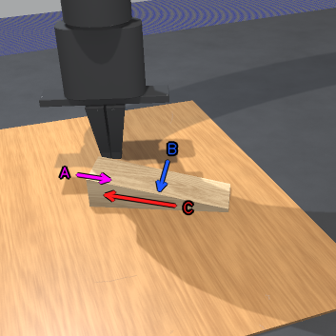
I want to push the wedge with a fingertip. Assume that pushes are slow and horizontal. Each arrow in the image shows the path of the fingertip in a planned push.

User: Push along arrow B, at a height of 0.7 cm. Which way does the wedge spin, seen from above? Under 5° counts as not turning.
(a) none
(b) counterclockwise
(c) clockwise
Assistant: c
